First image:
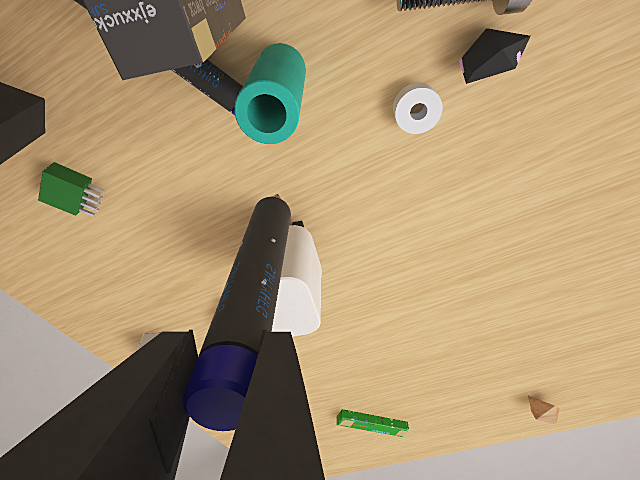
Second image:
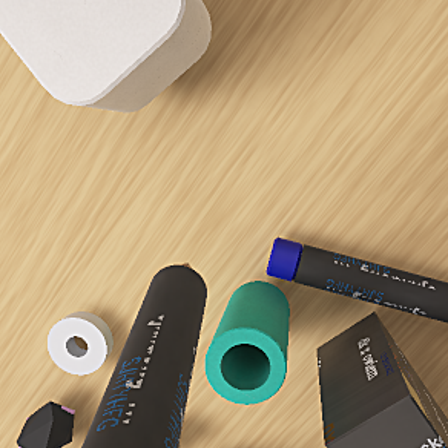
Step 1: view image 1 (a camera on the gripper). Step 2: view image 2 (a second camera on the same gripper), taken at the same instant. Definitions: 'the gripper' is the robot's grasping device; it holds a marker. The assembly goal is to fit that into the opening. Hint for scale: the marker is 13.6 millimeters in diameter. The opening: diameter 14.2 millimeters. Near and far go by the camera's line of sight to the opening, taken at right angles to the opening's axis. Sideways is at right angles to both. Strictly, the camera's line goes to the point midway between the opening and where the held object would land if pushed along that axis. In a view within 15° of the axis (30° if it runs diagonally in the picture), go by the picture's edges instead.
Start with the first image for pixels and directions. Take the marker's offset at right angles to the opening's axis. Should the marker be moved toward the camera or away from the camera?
toward the camera

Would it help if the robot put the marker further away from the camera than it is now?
No

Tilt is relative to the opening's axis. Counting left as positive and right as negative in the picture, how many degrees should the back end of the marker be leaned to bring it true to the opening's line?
-2°

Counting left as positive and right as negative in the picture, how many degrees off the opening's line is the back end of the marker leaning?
2°

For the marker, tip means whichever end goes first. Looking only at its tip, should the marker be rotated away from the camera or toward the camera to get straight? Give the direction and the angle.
Toward the camera, 10°

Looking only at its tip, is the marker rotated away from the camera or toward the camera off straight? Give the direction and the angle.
Away from the camera, 10°
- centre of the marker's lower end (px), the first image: [277, 195]
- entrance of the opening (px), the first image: [266, 114]
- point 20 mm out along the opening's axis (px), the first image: [259, 137]
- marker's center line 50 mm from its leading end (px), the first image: [260, 259]
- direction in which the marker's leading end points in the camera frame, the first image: [0.00, -0.48, 0.88]
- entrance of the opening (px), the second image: [245, 367]
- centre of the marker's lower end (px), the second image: [186, 265]
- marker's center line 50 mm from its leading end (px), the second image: [158, 358]
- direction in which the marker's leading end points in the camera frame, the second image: [0.00, -0.48, 0.88]
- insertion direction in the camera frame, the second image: [0.06, -0.33, 0.94]
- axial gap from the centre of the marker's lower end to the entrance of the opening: 0.2 cm
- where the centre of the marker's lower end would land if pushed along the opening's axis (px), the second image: [188, 263]
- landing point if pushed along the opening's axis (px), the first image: [277, 193]

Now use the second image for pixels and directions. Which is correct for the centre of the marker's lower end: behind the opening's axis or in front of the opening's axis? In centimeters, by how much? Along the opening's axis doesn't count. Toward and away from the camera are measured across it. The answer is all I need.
in front, 2.0 cm

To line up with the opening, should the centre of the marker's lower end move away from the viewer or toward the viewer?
away

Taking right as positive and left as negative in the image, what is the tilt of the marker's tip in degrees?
-7°

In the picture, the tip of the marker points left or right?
left
